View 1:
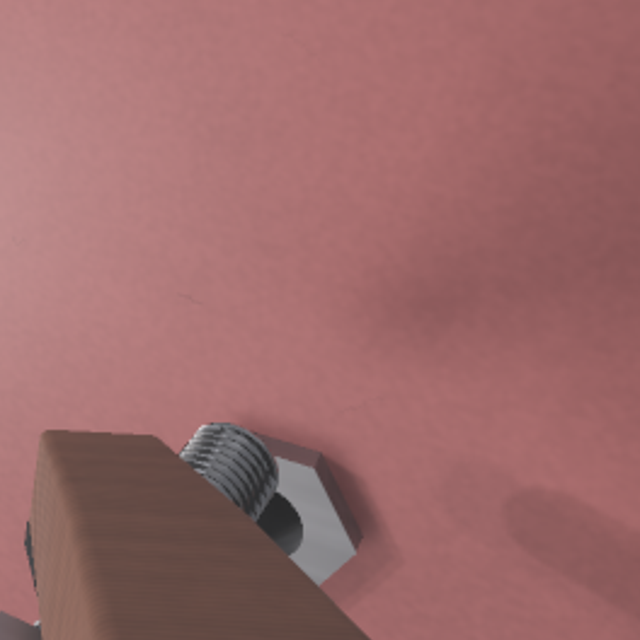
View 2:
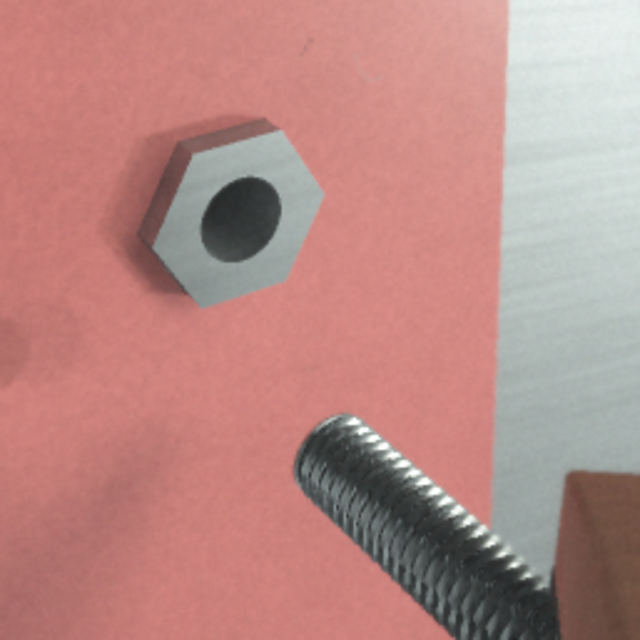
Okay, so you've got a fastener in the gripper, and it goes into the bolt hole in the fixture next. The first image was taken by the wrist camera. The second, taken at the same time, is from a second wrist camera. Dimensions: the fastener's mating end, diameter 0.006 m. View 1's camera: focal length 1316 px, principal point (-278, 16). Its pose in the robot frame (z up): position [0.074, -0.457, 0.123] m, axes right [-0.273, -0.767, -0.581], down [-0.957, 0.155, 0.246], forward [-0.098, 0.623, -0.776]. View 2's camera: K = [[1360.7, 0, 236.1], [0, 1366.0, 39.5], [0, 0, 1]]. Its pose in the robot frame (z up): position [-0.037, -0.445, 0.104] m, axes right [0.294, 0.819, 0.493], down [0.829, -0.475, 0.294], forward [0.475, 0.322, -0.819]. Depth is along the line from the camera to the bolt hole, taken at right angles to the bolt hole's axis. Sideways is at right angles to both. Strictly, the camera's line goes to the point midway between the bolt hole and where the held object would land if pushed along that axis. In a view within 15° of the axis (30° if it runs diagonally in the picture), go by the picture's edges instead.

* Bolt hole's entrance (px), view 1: (258, 520)
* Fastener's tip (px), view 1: (234, 462)
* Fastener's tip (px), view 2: (327, 451)
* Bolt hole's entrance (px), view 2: (241, 220)
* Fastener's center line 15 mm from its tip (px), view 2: (491, 600)
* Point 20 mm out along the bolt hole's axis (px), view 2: (420, 365)
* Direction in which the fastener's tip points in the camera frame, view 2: [-0.55, -0.31, 0.77]
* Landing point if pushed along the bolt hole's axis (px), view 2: (243, 367)
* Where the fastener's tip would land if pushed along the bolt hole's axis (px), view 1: (276, 385)
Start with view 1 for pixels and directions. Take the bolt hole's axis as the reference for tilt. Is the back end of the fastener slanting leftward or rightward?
It slants leftward.
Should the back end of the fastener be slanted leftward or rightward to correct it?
It should be slanted rightward.
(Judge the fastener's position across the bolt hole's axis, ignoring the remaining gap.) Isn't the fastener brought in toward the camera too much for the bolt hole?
Yes
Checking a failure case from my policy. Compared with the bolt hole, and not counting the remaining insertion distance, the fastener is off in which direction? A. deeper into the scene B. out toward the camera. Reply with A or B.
B
